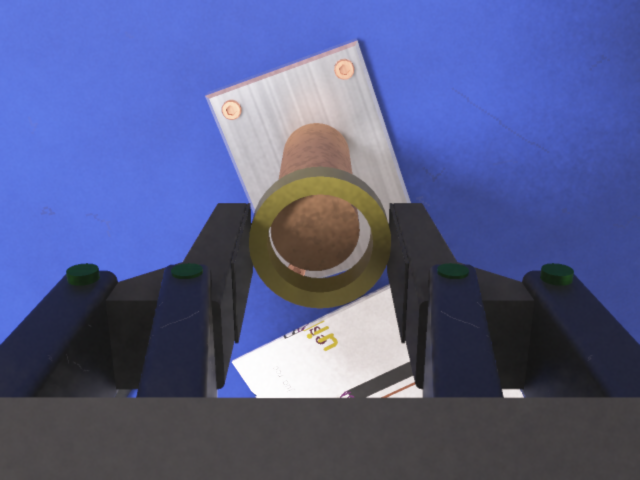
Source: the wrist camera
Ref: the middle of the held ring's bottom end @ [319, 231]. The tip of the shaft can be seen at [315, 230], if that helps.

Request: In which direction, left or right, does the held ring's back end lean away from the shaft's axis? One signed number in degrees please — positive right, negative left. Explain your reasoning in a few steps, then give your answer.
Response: Leading end at [319, 231]
10 mm back along its center line: [320, 251]
If it were straight, that would be at [319, 251]
The difference has a component of 0.3 px right
At about 5.36 px/mm, that's 0.3 / 5.36 = 0.1 mm
Its back end leans asin(0.1 / 10) = 1° that way, so its leading end points left
So: 1

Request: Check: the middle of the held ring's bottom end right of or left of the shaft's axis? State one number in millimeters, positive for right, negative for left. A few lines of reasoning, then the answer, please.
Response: Leading end at [319, 231], shaft at [315, 230]
Gap along the axis ≈ 1.3 mm
Pushed straight on, it lands at [319, 229]
Its miss has a component of 4.8 px right
Scale that way ≈ 4.98 px/mm
Offset = 4.8 / 4.98 = 1.0 mm
So: 1.0

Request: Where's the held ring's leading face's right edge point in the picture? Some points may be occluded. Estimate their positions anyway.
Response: [387, 232]

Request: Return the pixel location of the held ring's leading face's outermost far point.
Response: [319, 293]

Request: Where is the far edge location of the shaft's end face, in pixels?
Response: [314, 271]

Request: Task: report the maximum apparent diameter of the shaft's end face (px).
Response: 89

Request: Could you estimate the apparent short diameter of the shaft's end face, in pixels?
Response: 83

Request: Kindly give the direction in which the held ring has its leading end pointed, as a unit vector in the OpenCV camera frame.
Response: [-0.01, -0.37, 0.93]

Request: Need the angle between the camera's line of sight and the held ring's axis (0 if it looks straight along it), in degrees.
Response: 21

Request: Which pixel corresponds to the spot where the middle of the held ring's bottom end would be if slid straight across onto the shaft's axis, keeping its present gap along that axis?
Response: [315, 232]
